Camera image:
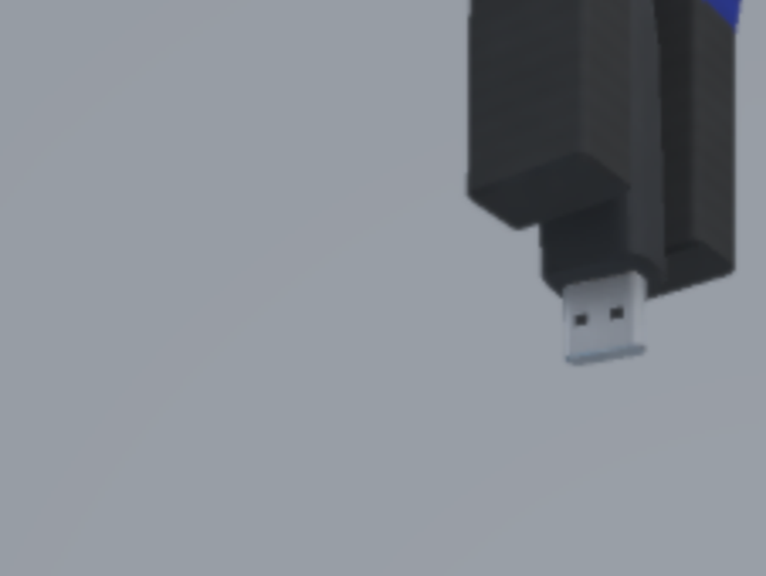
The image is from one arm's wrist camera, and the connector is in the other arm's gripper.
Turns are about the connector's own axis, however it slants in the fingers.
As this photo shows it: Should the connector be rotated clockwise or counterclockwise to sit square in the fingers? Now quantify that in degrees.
counterclockwise, 11°

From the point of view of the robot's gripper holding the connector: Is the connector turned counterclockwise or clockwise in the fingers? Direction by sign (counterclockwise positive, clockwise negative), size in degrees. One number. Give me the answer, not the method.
11
